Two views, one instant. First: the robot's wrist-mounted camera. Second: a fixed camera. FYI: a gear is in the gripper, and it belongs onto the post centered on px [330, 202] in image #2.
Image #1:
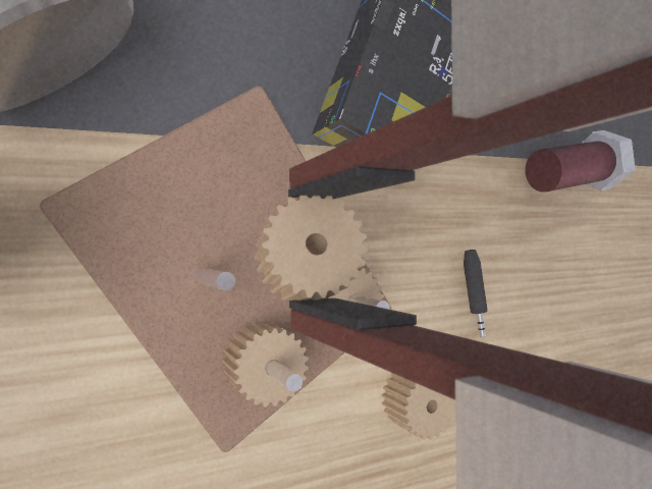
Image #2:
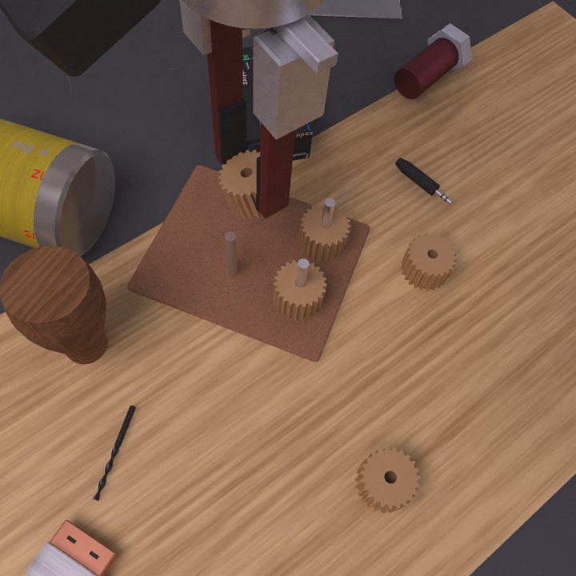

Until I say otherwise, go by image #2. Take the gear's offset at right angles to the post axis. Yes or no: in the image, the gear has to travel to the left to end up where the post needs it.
No

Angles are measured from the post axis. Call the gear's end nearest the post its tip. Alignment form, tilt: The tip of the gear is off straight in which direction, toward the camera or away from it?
The tip is off straight by 2° toward the camera.

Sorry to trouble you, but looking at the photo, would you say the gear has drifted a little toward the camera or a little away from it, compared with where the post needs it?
toward

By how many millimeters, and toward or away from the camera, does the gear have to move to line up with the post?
9.2 mm away from the camera.

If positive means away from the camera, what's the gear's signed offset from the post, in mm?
-9.2 mm

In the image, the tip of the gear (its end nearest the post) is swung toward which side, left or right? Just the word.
right

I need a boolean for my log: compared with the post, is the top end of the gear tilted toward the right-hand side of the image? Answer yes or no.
no
